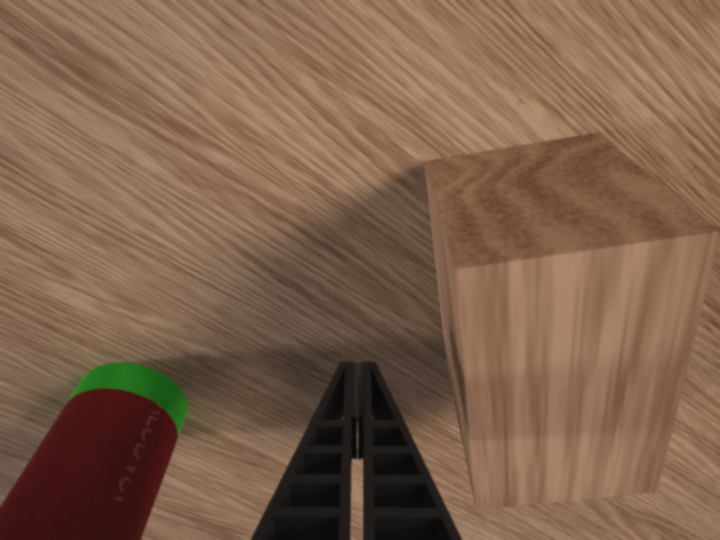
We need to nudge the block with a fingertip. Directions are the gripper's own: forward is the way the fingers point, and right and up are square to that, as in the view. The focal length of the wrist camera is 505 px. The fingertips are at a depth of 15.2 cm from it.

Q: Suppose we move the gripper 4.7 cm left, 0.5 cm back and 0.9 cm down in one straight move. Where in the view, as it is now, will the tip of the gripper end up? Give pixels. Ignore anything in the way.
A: (201, 417)

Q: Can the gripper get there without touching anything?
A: Yes

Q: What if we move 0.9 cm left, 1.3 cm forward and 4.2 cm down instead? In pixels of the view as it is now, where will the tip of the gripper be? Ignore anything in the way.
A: (333, 439)

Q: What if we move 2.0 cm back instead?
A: (357, 437)
